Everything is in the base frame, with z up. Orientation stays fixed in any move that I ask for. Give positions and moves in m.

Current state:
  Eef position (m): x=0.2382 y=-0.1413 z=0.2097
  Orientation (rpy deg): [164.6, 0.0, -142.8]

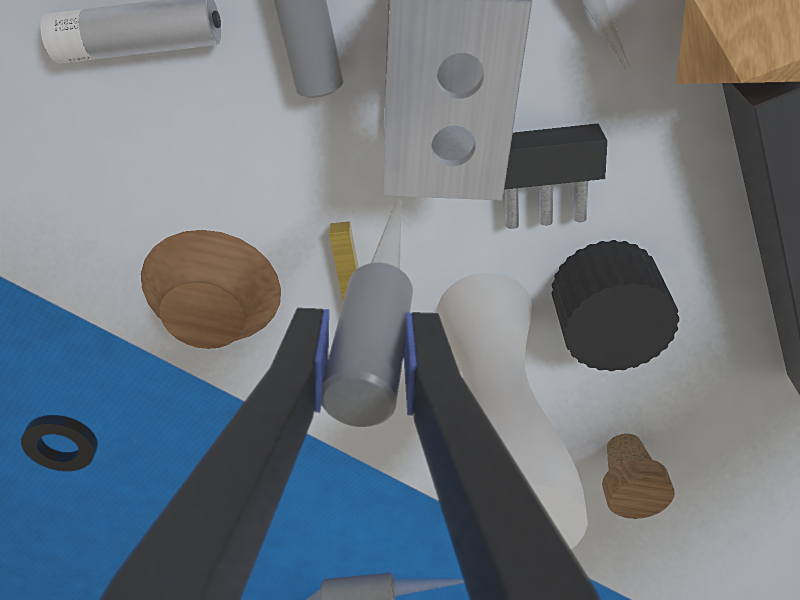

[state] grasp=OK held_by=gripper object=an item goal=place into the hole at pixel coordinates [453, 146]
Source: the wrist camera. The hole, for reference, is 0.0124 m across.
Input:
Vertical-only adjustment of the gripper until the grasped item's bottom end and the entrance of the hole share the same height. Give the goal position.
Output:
x=0.2382 y=-0.1413 z=0.1998
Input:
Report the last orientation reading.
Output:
[164.6, 0.0, -142.8]
